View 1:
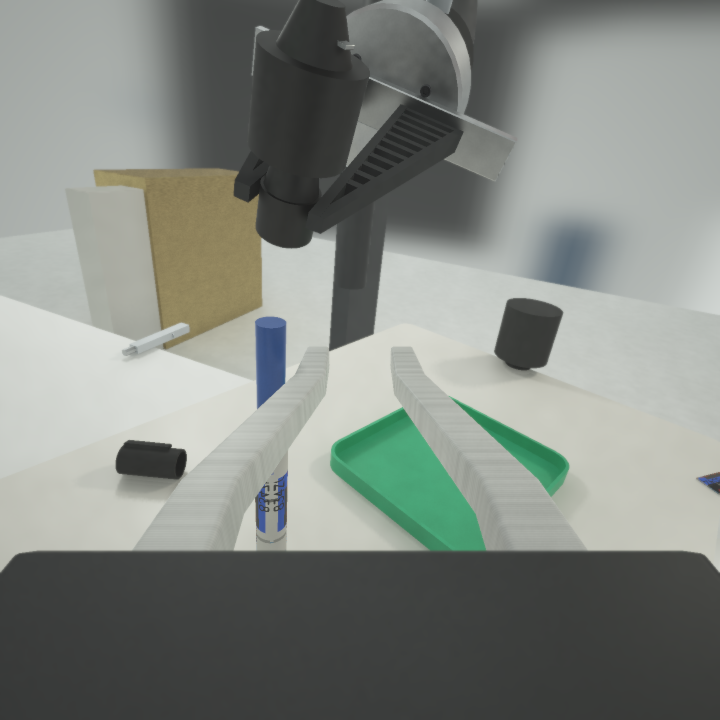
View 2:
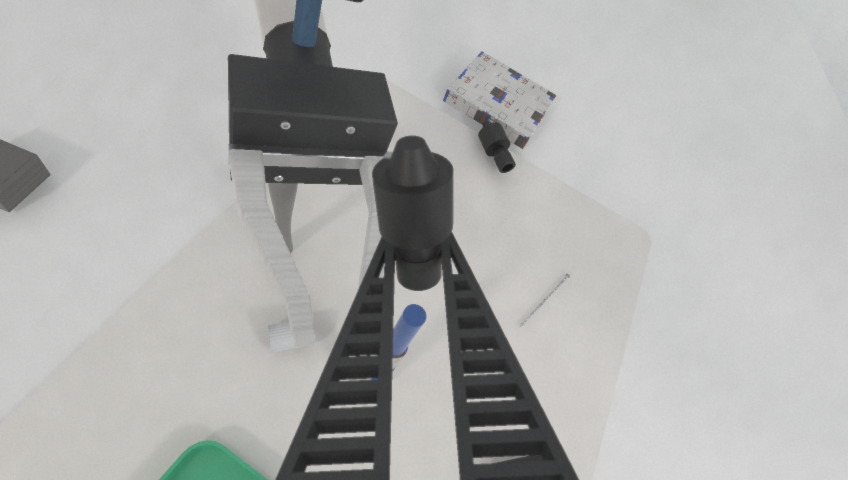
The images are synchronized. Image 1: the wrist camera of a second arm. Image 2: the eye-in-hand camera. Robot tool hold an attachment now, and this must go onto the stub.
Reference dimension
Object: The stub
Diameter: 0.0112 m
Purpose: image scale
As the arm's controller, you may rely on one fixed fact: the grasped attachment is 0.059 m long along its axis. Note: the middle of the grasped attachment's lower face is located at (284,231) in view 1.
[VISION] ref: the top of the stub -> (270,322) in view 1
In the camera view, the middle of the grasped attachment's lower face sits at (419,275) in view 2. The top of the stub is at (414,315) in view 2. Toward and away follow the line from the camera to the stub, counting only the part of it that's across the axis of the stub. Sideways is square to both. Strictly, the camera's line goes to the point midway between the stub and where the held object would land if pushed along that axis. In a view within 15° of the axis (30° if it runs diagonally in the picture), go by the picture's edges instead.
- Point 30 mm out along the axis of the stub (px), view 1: (270,237)
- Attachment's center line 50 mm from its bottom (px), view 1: (315,48)
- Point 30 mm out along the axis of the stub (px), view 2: (431,288)
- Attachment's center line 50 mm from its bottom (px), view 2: (412,168)
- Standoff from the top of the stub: 33.3 mm
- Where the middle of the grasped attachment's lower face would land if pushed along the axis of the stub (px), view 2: (401,306)
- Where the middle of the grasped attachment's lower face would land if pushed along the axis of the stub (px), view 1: (283,328)
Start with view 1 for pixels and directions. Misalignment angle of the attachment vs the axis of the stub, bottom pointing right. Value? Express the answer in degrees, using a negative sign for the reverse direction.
-8
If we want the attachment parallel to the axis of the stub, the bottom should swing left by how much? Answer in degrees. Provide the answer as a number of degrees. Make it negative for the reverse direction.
-8
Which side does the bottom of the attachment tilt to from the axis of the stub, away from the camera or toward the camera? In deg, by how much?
Away, 23°
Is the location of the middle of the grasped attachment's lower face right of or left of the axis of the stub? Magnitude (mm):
Right, 4.3 mm
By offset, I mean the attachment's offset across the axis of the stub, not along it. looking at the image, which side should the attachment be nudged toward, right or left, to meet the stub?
left
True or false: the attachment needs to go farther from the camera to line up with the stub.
True
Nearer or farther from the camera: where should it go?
farther
